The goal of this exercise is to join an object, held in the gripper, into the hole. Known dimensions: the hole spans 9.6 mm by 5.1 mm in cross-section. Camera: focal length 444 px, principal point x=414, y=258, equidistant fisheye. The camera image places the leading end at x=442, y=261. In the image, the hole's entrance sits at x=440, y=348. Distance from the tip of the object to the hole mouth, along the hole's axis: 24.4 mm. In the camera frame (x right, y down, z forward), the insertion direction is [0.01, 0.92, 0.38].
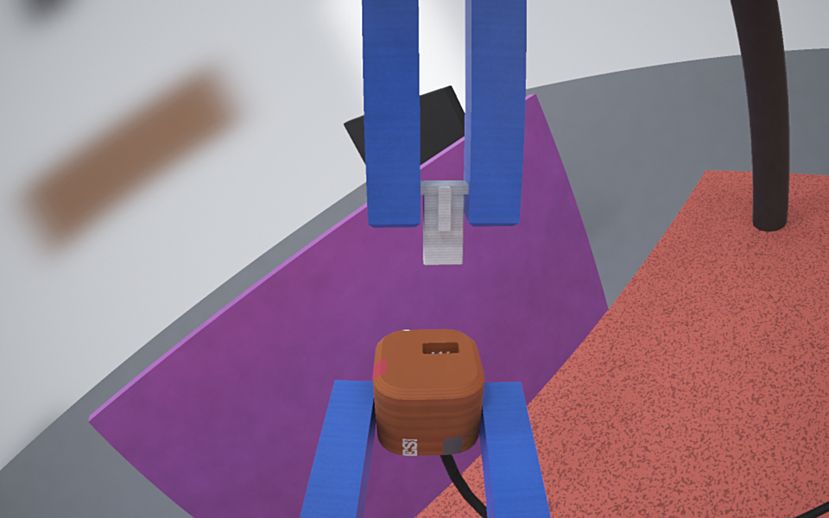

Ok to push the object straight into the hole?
Yes. It's lined up and straight, so push it straight in.
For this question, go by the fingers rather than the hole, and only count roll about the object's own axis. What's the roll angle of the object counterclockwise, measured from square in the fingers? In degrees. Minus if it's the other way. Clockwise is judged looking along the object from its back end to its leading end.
0
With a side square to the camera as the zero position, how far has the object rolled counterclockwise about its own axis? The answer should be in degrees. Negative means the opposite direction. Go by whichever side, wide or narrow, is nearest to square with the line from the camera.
5
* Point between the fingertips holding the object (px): x=442, y=221
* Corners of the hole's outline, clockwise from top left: x=421, y=343, x=458, y=342, x=460, y=353, x=422, y=354
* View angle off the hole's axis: 56°
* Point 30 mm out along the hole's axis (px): x=442, y=239
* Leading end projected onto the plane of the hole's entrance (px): x=440, y=348
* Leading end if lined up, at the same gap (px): x=442, y=261
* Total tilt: 0°
